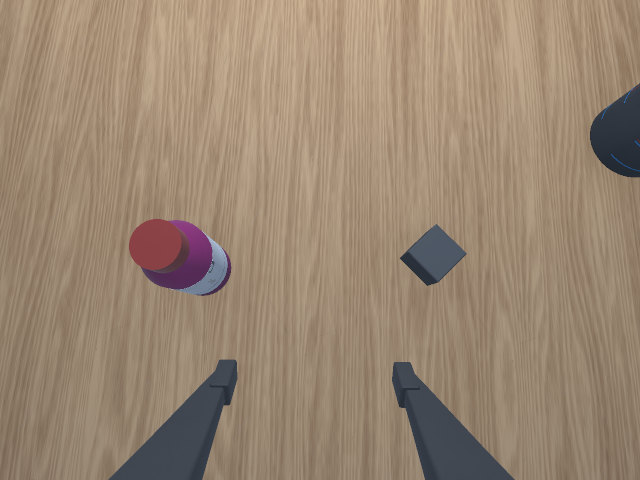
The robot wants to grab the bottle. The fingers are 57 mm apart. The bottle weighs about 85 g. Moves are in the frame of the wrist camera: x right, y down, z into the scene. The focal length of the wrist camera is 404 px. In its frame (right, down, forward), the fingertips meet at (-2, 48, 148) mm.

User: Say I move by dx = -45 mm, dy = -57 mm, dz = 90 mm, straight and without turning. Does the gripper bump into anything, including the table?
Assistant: Yes
